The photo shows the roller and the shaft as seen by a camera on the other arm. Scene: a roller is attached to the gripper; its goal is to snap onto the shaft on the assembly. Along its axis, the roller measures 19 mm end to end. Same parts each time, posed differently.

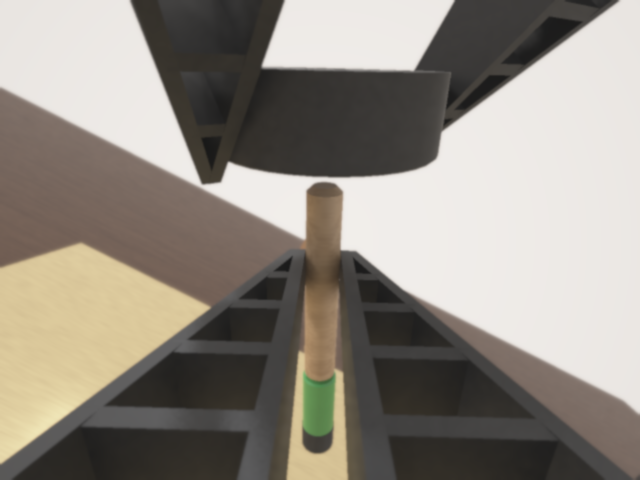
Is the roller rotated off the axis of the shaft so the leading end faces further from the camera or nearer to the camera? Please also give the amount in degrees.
0.0°

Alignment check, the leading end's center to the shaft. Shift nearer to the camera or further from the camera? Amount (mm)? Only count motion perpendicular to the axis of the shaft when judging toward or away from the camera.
0 mm

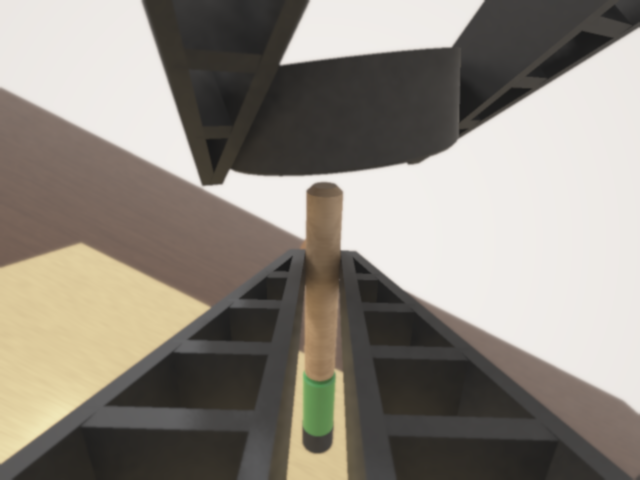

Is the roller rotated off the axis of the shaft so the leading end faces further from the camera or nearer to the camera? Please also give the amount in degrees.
Nearer, 2.4°

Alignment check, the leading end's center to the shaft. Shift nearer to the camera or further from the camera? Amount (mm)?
Further, 4 mm

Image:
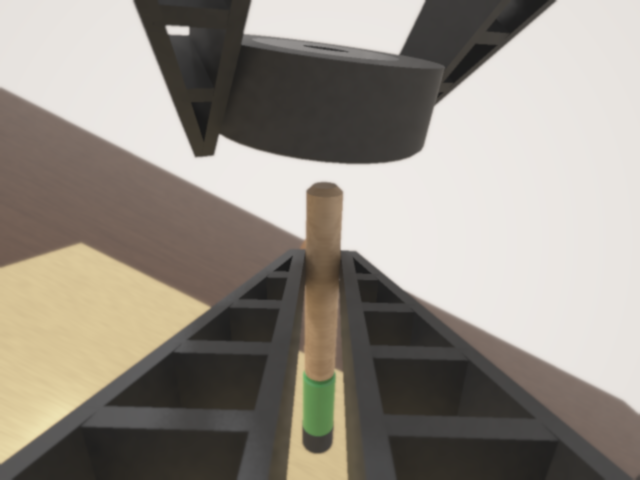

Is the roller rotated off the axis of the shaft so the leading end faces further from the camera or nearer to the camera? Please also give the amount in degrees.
Further, 5.0°

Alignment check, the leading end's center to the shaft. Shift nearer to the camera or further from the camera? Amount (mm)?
Nearer, 4 mm

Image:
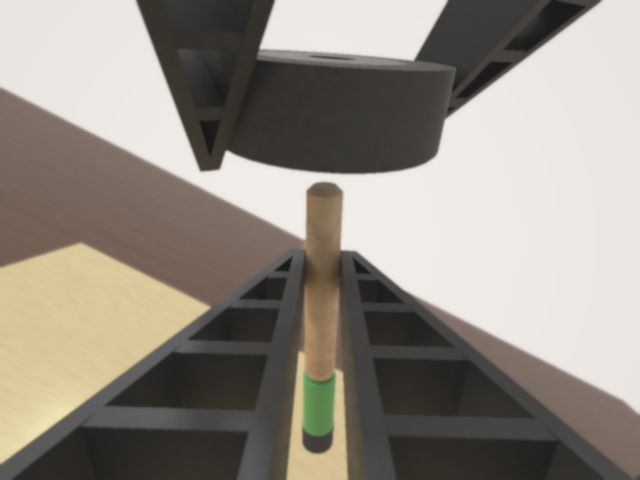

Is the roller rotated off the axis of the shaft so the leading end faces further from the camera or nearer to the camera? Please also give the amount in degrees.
Further, 3.5°

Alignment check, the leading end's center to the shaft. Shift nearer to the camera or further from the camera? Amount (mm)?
0 mm

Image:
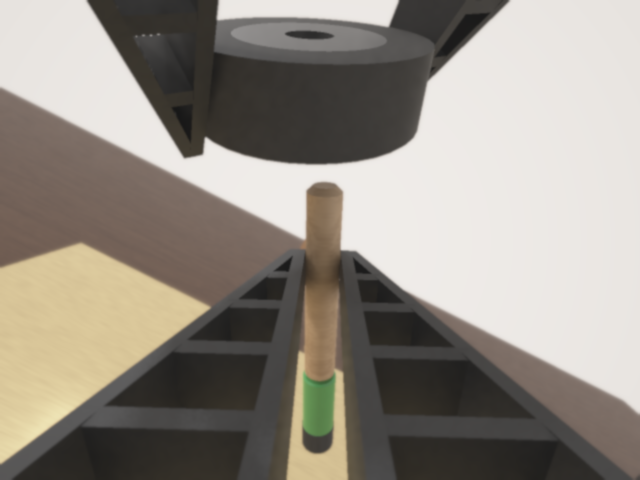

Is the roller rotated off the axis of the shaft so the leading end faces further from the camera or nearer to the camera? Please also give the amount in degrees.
Further, 12.3°

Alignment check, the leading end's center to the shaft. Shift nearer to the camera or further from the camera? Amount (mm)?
Nearer, 3 mm

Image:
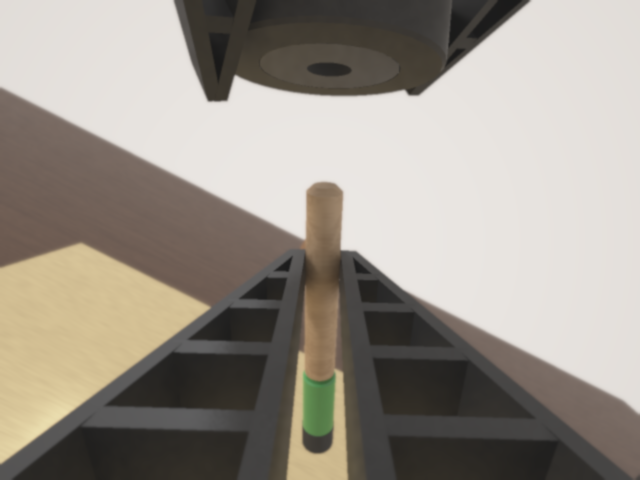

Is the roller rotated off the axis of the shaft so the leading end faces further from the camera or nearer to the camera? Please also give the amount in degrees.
Nearer, 17.3°

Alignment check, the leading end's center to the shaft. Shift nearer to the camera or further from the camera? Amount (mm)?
Nearer, 5 mm

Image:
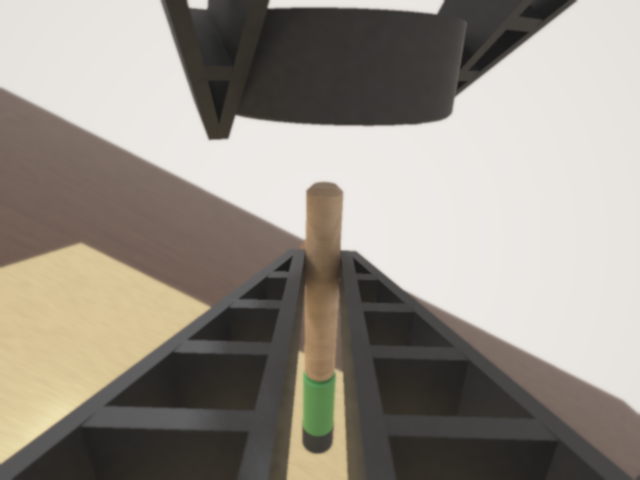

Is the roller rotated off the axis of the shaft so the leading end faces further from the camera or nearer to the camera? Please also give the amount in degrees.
0.0°

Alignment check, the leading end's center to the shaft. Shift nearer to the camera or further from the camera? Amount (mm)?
Nearer, 2 mm
